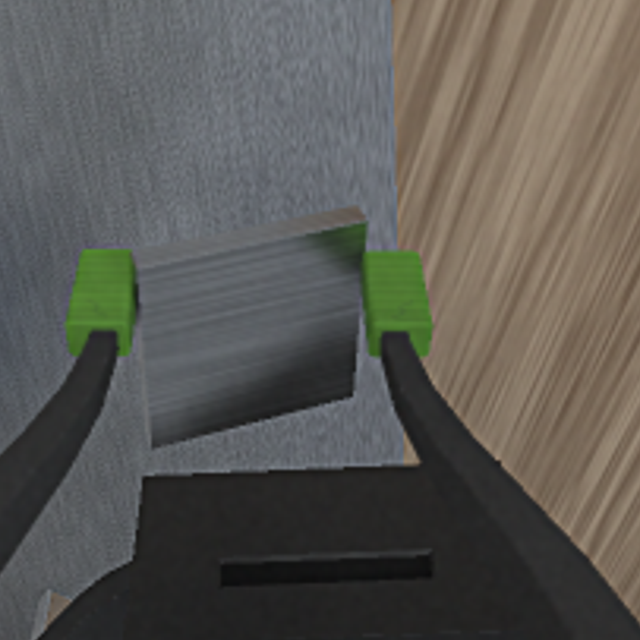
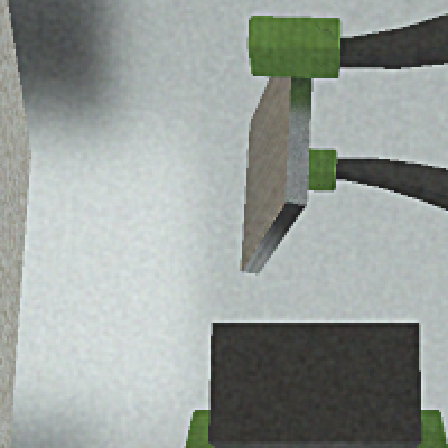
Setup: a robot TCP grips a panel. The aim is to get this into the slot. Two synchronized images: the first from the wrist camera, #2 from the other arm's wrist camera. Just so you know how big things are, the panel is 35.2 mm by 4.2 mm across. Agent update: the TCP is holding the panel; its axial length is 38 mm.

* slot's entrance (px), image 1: (325, 568)
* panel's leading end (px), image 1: (251, 414)
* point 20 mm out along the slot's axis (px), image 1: (322, 488)
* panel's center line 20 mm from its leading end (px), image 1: (251, 325)
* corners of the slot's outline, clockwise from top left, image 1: (220, 561), (428, 552), (432, 575), (219, 583)
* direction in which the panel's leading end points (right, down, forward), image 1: [-0.02, 0.79, 0.61]
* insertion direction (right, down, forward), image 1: [0.04, 0.81, 0.58]
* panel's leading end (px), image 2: (270, 242)
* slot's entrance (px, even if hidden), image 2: (337, 364)
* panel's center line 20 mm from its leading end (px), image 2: (275, 153)
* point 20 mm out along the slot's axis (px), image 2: (337, 274)
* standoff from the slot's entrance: 23 mm
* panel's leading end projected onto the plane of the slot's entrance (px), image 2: (269, 352)
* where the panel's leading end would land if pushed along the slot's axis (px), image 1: (259, 505)
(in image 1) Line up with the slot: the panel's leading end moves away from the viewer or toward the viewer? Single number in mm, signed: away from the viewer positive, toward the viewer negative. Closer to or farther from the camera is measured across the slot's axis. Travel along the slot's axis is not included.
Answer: -14
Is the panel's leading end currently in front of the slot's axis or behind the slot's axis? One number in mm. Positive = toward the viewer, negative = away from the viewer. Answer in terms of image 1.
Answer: -14
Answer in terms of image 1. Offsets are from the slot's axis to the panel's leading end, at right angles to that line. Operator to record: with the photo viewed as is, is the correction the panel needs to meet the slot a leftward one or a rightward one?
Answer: Rightward
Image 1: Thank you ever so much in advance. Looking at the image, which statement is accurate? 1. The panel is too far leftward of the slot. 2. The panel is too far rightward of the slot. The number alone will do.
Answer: 1
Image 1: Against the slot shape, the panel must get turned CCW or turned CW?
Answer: CW
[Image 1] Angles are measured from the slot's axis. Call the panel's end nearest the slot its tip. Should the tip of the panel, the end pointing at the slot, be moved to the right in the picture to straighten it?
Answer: Yes
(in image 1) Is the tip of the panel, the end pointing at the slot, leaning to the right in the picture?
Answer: No
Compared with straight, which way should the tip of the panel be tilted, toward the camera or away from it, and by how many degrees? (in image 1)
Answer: Toward the camera, 2°
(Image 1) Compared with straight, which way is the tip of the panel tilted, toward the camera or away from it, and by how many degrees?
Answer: Away from the camera, 2°
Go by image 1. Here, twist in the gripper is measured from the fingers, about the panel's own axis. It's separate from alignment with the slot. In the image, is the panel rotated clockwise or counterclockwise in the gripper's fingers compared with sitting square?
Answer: counterclockwise
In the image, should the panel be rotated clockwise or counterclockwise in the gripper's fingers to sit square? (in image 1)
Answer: clockwise
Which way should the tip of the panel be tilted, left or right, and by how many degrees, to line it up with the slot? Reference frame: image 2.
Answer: Right, 2 degrees
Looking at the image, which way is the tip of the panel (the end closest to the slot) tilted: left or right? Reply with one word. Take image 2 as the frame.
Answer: left
